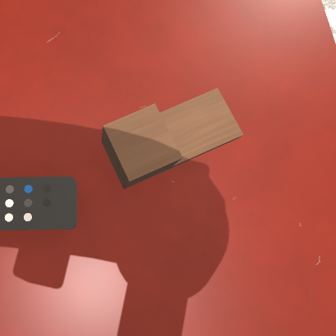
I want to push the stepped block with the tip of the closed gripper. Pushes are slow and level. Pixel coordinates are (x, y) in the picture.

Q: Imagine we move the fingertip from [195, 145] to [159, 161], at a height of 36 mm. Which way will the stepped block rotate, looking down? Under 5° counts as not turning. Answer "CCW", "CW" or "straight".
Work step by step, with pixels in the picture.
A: In the picture, it goes mostly left.
The center of mass is at [156, 142]. Projected to the push's height, it's at [160, 136].
The push's line passes below the center of mass.
Pushing left, below the center of mass, turns it clockwise.
Answer: CW
